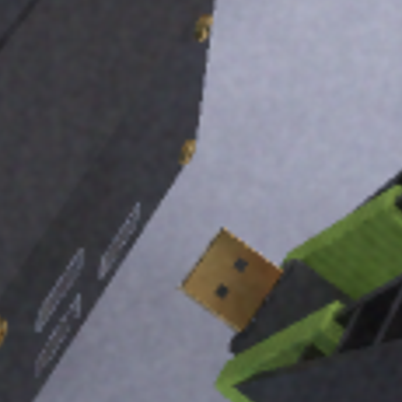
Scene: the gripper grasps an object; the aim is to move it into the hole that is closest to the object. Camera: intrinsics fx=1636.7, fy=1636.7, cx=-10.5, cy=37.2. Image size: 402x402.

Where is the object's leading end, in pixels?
[199, 257]
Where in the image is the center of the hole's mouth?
[120, 240]
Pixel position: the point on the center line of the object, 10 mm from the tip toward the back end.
[250, 295]
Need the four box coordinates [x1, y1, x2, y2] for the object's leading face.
[175, 226, 223, 289]
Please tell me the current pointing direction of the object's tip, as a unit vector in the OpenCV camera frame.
[-0.80, -0.59, 0.08]
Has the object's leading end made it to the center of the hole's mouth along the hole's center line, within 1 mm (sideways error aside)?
No
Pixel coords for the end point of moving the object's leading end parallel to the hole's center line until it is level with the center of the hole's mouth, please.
[131, 226]
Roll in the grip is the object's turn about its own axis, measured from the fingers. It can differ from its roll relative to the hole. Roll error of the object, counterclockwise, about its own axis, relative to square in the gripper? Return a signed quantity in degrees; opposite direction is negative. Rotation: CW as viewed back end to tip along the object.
+22
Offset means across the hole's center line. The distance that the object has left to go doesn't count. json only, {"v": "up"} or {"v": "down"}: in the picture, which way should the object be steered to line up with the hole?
{"v": "down"}
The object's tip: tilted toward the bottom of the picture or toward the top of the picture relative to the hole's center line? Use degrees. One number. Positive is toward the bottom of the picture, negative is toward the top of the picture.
-11
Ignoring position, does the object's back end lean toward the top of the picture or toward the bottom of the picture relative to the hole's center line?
Down
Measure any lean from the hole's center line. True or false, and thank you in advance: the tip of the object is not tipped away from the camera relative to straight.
True
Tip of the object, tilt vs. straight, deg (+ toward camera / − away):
17°
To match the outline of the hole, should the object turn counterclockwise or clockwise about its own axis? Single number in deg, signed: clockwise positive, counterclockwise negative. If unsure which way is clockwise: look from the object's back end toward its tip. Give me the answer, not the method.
+22
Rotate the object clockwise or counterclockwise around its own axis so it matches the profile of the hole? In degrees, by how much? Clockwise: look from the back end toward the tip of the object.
22° clockwise
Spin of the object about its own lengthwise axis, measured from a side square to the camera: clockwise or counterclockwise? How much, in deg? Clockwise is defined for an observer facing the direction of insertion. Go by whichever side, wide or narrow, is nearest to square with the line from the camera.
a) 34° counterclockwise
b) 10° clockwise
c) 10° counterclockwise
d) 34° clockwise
b
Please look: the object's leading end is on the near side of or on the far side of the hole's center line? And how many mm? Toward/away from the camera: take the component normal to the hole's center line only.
Can't tell exactly from this view: somewhere between 3.0 mm to the near side and 8.0 mm to the far side. I'd look again from closer, or from another side.
